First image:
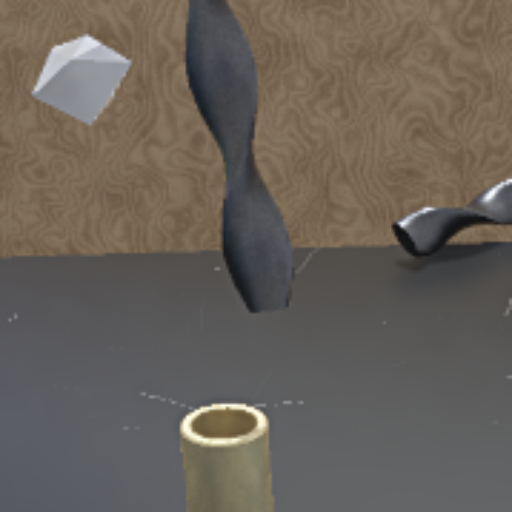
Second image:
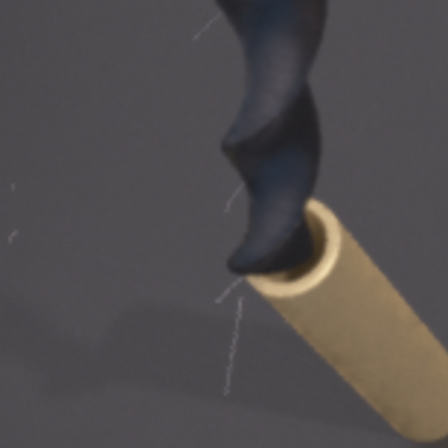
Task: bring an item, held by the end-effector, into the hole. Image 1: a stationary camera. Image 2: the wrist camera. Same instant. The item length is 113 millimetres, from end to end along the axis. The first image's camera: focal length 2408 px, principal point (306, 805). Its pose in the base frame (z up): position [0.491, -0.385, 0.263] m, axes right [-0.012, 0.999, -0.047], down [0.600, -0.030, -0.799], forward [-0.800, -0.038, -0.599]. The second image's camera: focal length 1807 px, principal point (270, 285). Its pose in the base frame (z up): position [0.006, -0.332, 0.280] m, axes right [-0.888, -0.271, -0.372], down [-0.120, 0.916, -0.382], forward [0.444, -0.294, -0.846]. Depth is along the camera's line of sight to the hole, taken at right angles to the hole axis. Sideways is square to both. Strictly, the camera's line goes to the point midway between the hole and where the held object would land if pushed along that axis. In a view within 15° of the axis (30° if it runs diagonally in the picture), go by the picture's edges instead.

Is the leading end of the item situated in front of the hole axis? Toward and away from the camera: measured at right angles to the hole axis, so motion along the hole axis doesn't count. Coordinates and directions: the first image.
no
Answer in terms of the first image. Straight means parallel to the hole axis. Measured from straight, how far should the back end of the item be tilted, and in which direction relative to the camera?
20.7°, toward the camera
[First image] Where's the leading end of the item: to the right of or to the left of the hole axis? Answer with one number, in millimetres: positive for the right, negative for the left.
+9.1
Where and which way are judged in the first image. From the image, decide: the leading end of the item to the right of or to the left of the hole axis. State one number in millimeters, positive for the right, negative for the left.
+9.1
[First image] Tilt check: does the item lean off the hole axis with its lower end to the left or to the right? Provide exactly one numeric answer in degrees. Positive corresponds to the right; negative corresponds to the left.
+7.7
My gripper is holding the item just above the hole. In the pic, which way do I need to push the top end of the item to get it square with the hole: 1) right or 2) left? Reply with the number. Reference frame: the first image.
1
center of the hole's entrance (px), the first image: (223, 423)
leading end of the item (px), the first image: (269, 309)
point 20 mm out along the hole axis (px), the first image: (215, 317)
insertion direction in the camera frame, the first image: [0.05, 0.80, 0.60]
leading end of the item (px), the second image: (270, 257)
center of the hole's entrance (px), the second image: (288, 244)
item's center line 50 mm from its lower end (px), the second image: (270, 32)
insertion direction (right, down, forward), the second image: [0.37, 0.38, 0.85]
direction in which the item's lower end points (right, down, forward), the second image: [0.00, 0.46, 0.89]
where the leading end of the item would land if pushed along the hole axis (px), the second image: (318, 308)
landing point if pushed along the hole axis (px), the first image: (274, 402)
